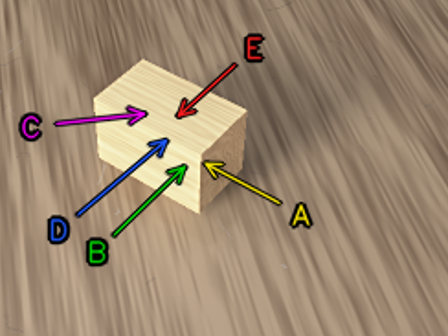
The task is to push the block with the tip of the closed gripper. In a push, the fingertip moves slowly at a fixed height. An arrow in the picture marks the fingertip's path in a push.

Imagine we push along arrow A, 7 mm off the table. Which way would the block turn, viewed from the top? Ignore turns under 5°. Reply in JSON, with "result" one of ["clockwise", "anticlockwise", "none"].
{"result": "none"}
